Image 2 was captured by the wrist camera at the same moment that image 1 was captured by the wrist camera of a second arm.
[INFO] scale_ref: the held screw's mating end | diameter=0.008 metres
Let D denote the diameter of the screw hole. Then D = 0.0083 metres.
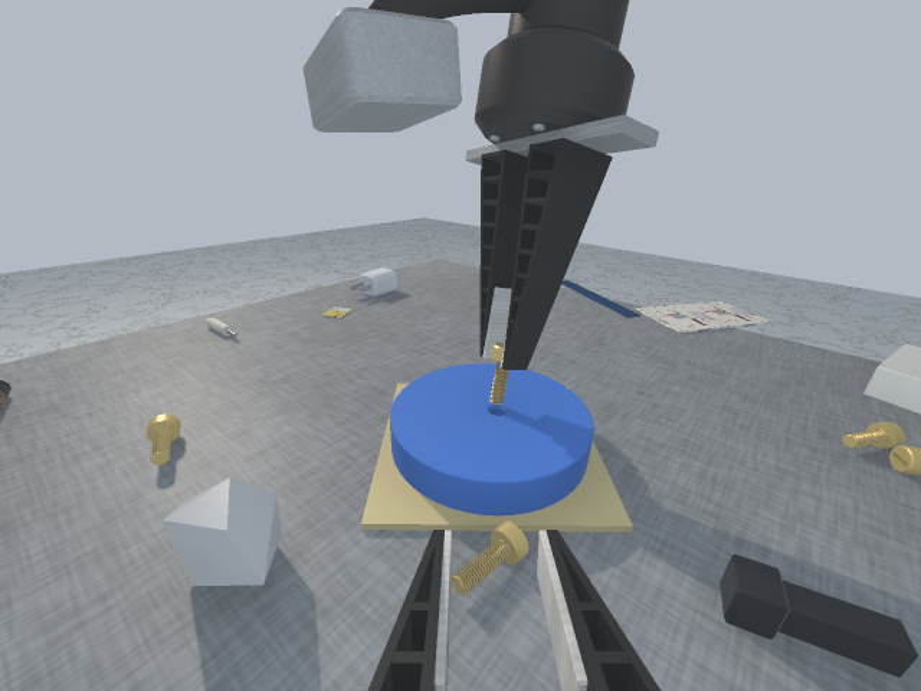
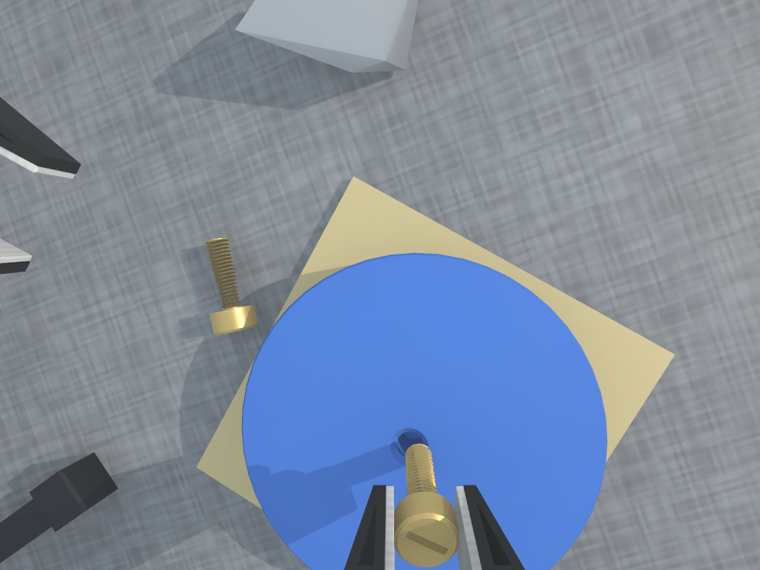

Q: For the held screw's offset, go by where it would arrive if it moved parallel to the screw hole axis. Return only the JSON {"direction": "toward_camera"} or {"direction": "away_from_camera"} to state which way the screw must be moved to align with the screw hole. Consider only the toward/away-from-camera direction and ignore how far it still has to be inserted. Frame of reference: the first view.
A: {"direction": "toward_camera"}
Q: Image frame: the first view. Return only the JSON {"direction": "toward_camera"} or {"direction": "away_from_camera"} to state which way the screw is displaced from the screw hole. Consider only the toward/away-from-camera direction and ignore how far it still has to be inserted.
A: {"direction": "away_from_camera"}
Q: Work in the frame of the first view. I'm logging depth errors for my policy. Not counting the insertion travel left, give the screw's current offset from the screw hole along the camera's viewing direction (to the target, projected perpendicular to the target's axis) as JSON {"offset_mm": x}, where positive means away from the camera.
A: {"offset_mm": 2.9}
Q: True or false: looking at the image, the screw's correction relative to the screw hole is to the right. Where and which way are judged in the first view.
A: True
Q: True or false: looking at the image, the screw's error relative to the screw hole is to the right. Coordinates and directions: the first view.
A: False
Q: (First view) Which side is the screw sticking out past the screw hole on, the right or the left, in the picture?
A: left
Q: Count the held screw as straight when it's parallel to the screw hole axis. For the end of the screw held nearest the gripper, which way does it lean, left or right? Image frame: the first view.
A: right
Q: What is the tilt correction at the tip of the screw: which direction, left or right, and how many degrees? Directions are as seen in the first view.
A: Right, 6°
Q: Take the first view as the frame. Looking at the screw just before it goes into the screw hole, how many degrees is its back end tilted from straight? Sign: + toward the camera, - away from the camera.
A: -13°
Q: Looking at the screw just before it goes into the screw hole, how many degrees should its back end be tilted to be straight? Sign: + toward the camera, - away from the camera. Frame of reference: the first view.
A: +13°
